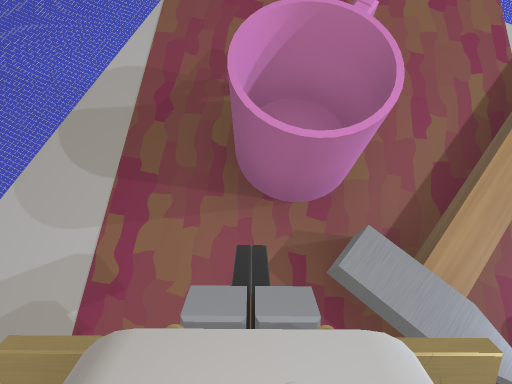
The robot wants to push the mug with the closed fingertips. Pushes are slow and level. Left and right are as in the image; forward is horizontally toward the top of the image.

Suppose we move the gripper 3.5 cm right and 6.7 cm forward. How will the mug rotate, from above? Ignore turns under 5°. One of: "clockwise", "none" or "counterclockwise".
counterclockwise

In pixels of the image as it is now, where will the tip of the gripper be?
(324, 127)

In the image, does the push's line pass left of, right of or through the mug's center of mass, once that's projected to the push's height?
Right of it
